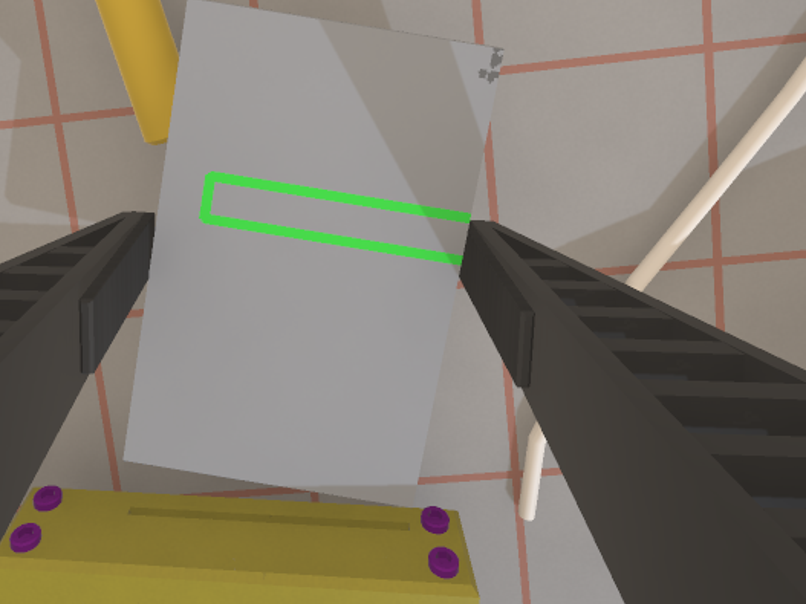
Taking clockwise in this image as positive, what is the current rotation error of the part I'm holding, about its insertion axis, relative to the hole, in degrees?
-1.5°
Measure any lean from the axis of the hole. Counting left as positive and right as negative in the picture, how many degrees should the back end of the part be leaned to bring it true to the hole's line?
8.1°
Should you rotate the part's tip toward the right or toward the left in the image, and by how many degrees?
Toward the right, 8.1°
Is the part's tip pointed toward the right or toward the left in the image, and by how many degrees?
Toward the left, 8.1°
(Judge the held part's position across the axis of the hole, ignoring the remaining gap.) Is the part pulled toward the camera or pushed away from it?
pulled
